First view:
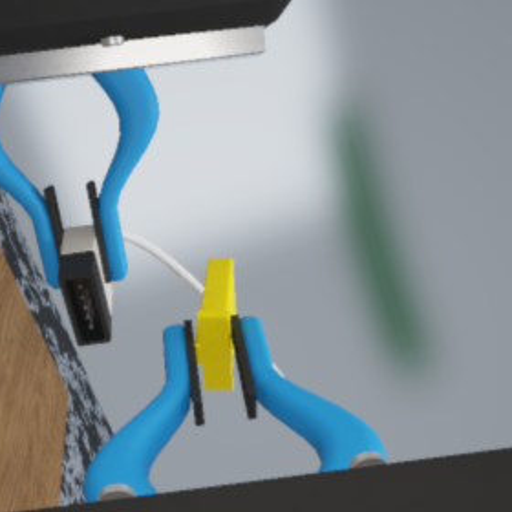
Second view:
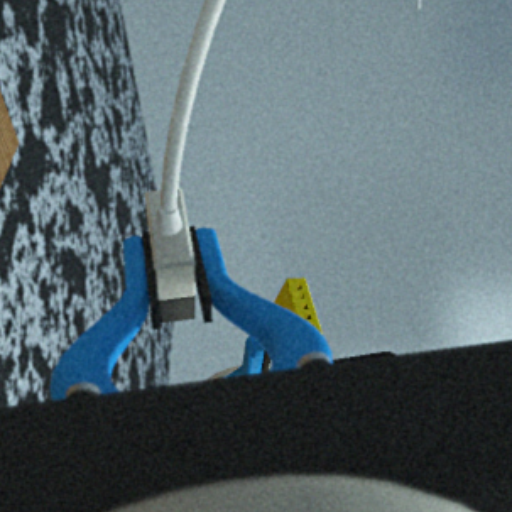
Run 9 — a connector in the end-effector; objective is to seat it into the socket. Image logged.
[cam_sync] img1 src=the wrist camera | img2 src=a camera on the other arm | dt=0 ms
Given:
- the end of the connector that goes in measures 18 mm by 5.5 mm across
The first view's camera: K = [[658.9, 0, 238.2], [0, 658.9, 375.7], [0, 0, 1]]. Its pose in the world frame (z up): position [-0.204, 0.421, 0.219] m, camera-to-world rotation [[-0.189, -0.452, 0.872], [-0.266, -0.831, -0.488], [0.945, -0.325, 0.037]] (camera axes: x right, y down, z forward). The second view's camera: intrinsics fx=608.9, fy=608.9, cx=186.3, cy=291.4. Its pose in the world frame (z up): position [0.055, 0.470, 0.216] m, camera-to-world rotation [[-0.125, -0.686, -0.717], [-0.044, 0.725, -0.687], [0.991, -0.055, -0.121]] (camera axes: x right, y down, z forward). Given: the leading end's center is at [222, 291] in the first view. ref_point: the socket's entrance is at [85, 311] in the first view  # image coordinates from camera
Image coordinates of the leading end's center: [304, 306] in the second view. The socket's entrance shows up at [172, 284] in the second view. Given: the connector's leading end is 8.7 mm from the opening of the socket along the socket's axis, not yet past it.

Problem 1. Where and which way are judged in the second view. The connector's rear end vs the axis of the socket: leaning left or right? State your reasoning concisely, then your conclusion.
Leading end at [304, 306]
10 mm back along its center line: [292, 325]
If it were straight, that would be at [299, 324]
The difference has a component of 6.3 px left
At about 3.73 px/mm, that's 6.3 / 3.73 = 1.7 mm
Its rear end leans asin(1.7 / 10) = 10° that way, so its leading end points right
Final answer: left
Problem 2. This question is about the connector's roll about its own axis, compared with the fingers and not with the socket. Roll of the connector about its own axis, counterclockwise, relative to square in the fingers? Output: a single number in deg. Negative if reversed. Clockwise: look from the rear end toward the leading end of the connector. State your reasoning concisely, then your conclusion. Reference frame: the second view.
Across its leading end, its midline runs from [294, 307] to [314, 305]
Square in the fingers, that would run from [294, 307] to [314, 305]
So it's rolled about 0°
Final answer: 0
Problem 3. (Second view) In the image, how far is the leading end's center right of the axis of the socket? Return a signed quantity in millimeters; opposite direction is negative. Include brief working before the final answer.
Leading end at [304, 306], socket at [172, 284]
Gap along the axis ≈ 8.7 mm
Pushed straight in, it lands at [309, 289]
Its miss has a component of 136.8 px right
Scale that way ≈ 4.07 px/mm
Offset = 136.8 / 4.07 = 33.6 mm
Final answer: 33.6
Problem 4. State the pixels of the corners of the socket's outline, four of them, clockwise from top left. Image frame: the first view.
[63, 280], [89, 277], [105, 339], [81, 342]
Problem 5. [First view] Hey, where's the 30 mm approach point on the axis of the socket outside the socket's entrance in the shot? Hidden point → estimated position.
[79, 394]
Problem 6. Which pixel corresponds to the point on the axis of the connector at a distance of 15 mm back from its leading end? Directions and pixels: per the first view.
[218, 332]
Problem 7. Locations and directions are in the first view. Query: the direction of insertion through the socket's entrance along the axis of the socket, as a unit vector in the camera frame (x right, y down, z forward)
[-0.13, -0.66, 0.74]
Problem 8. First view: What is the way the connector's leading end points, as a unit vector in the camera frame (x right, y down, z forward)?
[0.04, -0.67, 0.74]
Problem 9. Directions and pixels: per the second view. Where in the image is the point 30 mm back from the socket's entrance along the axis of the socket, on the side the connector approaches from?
[176, 338]
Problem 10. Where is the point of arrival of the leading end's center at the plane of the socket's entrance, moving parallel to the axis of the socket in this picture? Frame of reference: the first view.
[218, 271]
